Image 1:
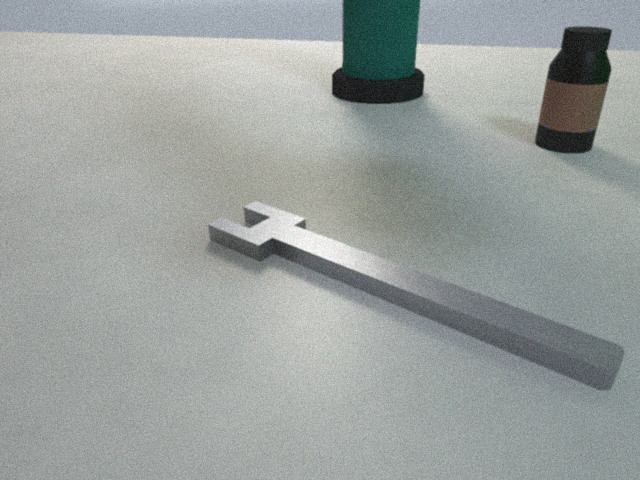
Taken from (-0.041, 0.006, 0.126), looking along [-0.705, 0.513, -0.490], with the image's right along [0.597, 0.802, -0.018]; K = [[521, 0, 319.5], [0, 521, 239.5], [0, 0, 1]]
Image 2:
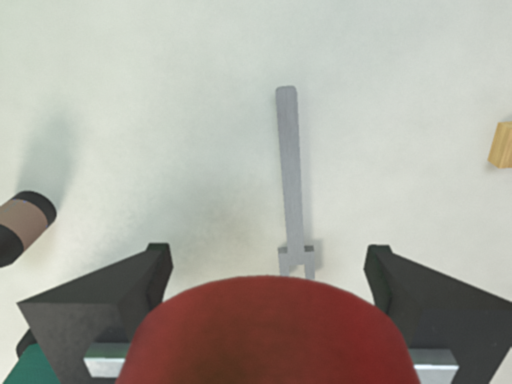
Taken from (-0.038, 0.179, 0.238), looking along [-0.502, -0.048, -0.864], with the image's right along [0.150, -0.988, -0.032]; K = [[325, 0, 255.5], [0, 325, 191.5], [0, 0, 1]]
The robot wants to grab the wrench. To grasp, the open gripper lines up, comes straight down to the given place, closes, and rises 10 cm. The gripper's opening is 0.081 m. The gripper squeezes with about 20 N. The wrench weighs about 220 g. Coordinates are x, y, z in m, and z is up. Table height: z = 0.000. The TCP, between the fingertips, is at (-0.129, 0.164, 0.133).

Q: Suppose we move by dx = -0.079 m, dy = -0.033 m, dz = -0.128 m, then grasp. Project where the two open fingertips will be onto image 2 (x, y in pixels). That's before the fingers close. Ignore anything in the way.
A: (244, 230) and (335, 231)

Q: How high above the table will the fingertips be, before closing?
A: 0.005 m

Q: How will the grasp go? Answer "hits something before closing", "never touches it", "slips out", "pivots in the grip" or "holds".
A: holds
